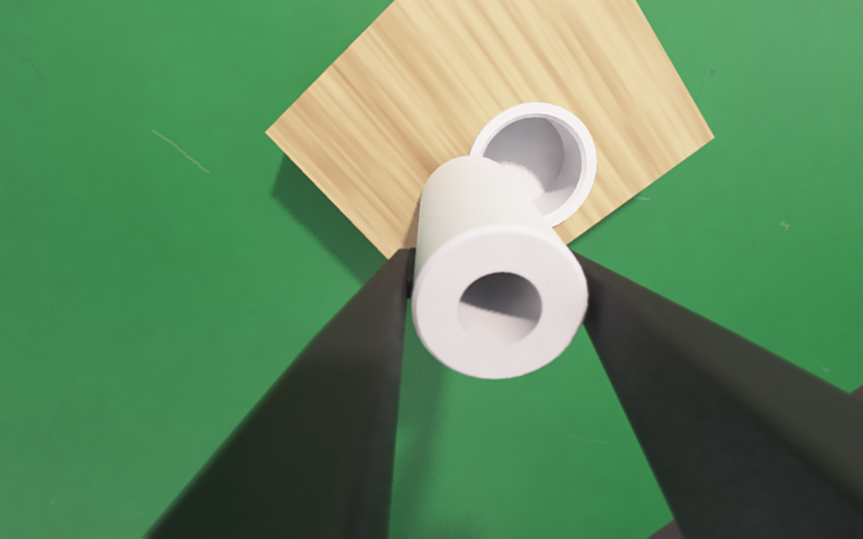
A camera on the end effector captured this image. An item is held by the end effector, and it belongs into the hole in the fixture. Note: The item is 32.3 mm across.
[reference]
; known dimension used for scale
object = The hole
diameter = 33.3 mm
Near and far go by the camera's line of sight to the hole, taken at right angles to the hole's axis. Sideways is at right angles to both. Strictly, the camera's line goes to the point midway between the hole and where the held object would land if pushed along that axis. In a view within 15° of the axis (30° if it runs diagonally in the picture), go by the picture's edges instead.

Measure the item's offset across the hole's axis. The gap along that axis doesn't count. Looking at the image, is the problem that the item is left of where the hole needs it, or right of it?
It's left of it.
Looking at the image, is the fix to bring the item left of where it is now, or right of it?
The fix is to bring it right.
